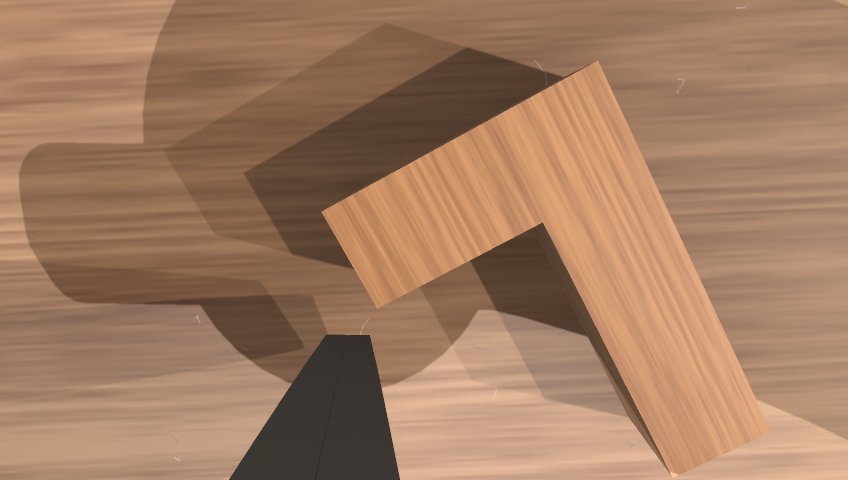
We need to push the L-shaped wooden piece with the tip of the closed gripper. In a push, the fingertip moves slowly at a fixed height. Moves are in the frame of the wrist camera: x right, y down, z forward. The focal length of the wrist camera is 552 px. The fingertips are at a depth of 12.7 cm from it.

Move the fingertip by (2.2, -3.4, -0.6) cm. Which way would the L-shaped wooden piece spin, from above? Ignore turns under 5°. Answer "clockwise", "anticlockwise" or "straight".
clockwise

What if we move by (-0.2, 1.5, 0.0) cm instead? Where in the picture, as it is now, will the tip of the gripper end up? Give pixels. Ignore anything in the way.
(340, 420)

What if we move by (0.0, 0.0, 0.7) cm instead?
(355, 350)
